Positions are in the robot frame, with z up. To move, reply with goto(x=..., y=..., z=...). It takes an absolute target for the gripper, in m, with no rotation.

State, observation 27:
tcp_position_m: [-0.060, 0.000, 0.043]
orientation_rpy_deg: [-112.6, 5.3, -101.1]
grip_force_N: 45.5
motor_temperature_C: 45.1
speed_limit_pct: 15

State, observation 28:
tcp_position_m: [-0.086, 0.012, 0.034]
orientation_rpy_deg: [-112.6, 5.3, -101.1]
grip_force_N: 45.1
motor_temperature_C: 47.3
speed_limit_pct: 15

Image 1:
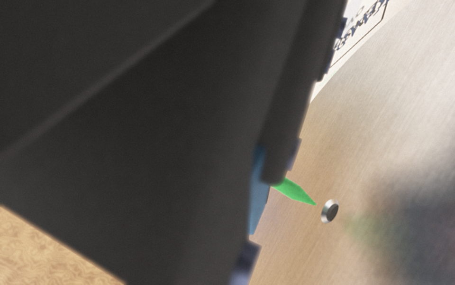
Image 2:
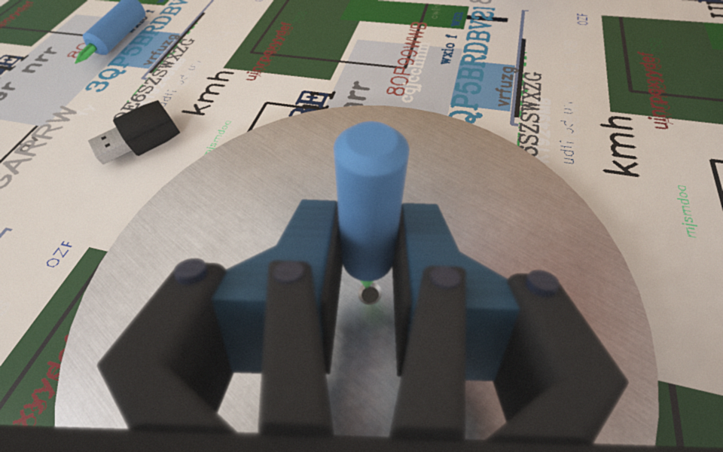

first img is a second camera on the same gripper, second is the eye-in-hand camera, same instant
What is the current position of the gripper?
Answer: [-0.086, 0.012, 0.034]

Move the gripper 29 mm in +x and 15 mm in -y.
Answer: goto(x=-0.057, y=-0.003, z=0.034)

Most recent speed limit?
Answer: 15%

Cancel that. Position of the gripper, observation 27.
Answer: [-0.060, 0.000, 0.043]
